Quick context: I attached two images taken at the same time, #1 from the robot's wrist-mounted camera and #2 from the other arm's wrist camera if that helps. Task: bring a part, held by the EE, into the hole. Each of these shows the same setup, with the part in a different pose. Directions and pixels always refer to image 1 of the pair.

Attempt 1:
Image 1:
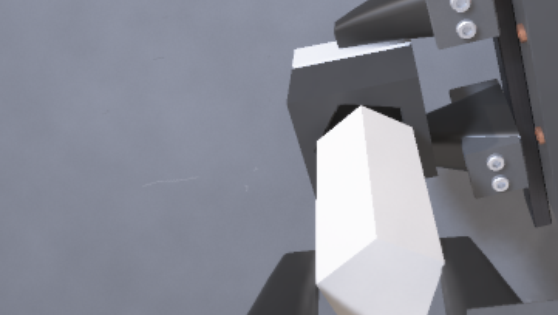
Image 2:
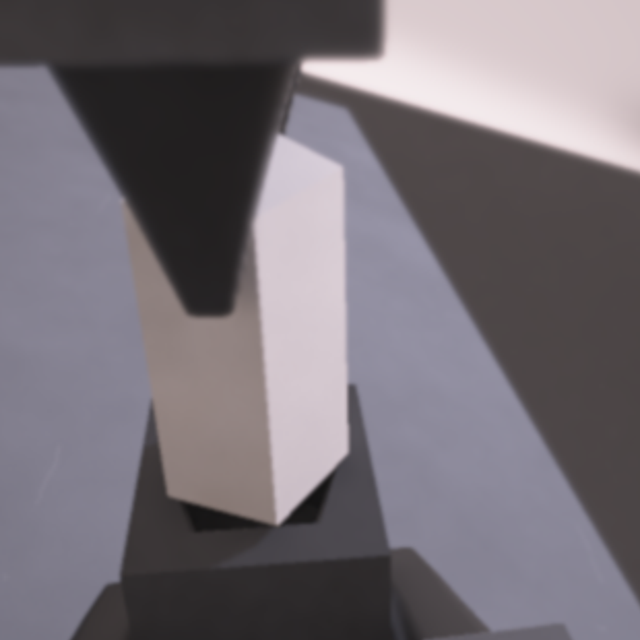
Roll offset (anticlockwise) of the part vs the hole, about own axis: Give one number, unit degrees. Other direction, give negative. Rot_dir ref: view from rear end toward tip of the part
-23.5
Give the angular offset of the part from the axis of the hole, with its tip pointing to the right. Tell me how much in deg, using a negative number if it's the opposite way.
-2.3
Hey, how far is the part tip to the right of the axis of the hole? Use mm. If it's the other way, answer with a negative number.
0.2
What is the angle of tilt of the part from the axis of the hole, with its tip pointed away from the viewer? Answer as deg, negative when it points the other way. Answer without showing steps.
0.5

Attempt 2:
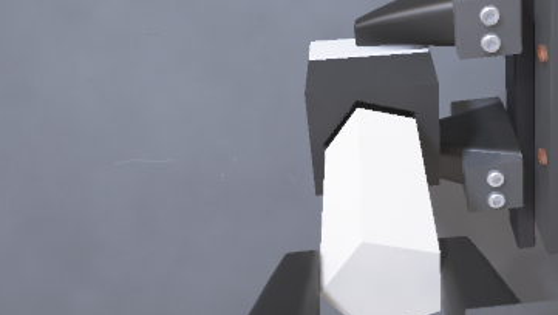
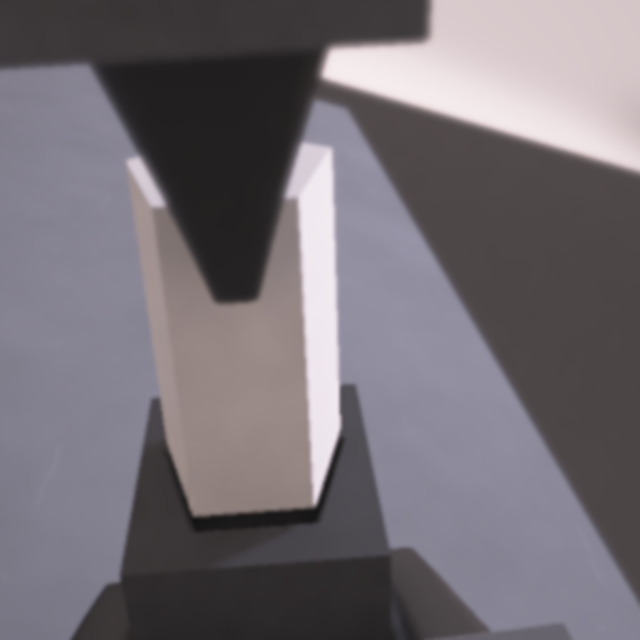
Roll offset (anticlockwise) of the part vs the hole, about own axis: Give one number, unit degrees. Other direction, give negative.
0.0
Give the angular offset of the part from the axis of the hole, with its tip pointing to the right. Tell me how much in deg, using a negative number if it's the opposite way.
0.0
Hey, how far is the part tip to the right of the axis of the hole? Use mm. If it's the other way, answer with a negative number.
0.0
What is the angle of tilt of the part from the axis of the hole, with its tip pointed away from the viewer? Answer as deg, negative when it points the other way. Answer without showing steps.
0.0

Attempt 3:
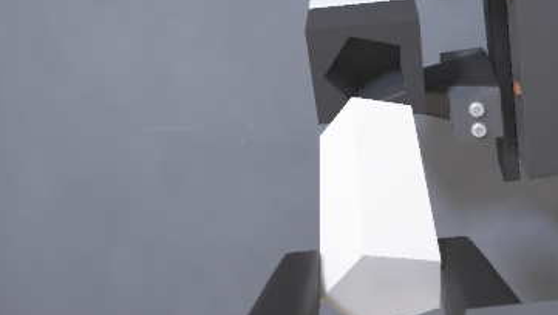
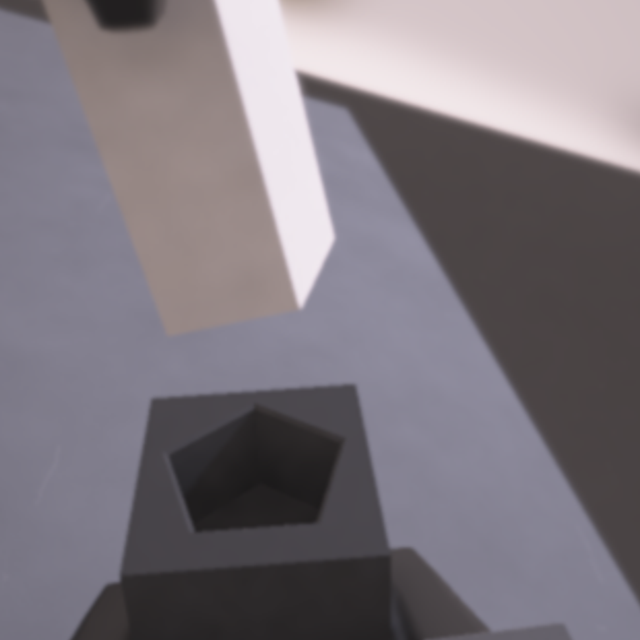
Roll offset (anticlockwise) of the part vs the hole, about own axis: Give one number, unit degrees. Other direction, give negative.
-2.4
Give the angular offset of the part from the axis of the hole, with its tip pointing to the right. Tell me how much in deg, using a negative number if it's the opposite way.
-2.4
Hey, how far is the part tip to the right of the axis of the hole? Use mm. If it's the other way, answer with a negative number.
0.1
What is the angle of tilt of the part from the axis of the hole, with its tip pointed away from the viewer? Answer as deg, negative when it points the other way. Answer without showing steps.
-10.3

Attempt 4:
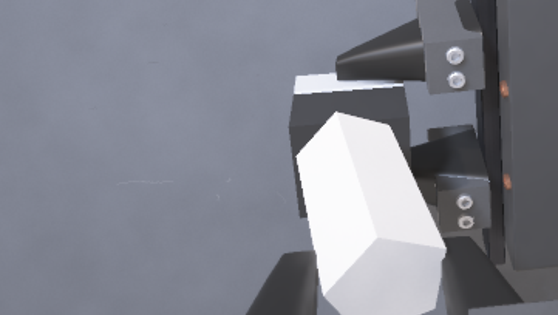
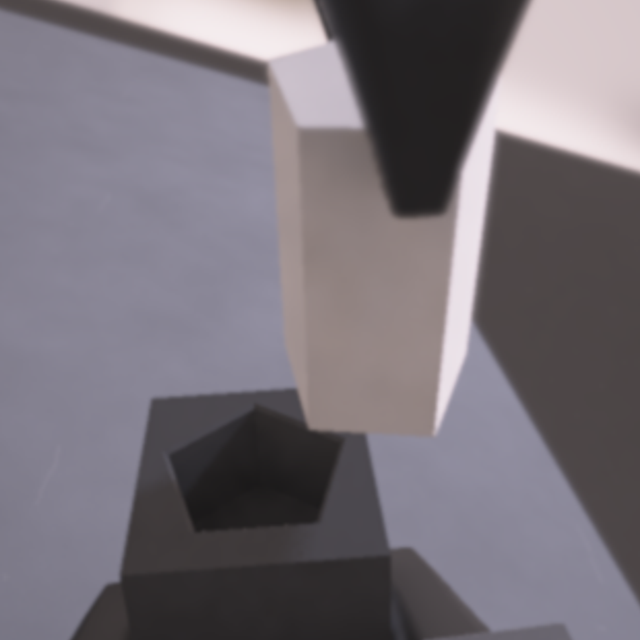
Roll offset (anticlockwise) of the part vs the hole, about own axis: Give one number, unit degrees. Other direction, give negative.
-9.6
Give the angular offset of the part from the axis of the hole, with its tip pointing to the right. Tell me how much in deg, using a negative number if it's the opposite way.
-11.2
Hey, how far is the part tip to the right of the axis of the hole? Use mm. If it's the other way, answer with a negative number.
-1.7
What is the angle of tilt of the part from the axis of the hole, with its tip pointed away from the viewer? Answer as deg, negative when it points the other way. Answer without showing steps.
0.7

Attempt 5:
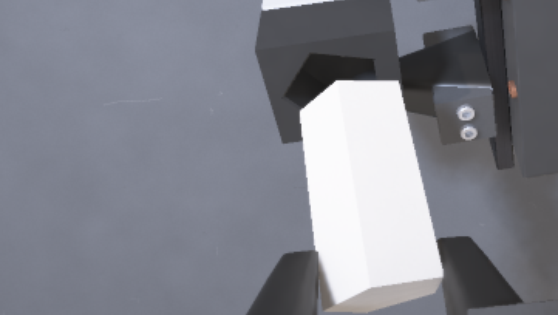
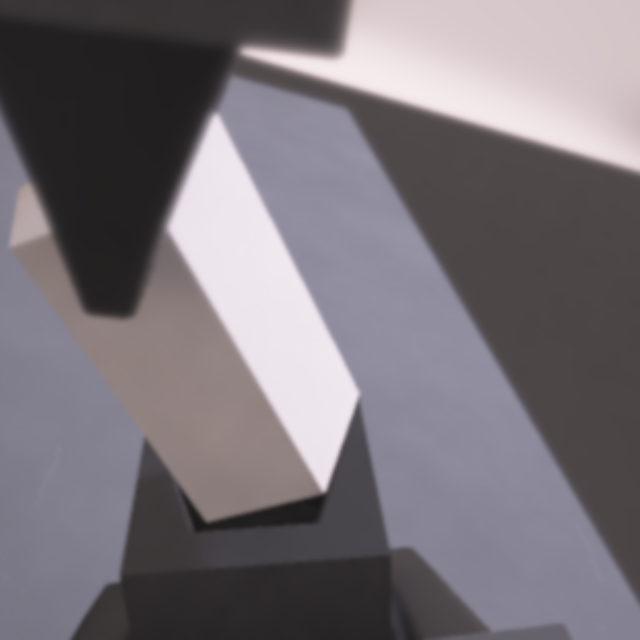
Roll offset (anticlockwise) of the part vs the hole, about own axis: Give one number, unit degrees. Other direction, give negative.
-6.9
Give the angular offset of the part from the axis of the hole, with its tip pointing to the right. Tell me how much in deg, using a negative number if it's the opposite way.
-6.8
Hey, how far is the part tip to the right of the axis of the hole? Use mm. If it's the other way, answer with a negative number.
4.3
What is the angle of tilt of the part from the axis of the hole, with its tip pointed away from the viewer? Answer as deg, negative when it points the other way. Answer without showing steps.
-19.9

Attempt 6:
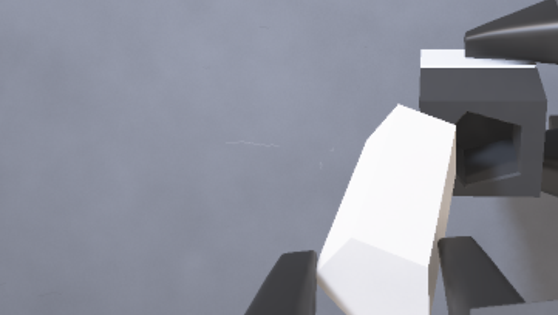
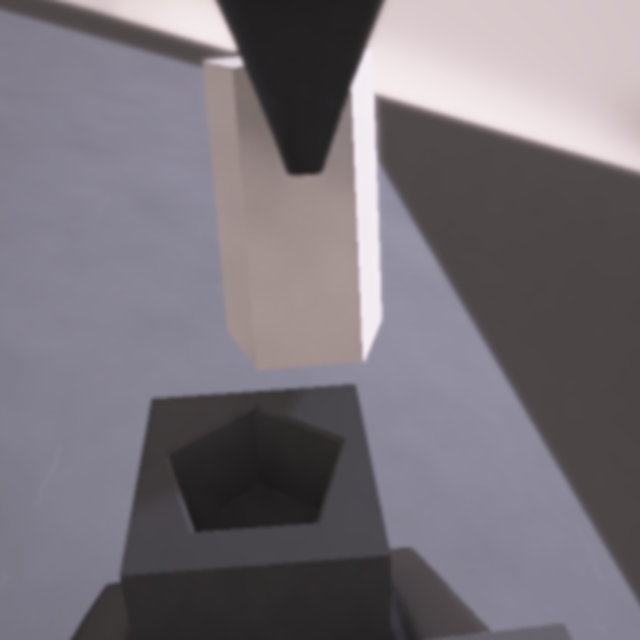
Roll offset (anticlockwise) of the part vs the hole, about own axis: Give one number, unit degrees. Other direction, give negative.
0.1
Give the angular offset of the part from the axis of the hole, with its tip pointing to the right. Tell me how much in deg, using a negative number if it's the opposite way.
9.0
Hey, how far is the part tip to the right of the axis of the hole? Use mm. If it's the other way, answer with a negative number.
-17.6
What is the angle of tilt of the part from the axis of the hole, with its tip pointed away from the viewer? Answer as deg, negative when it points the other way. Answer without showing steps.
-0.1
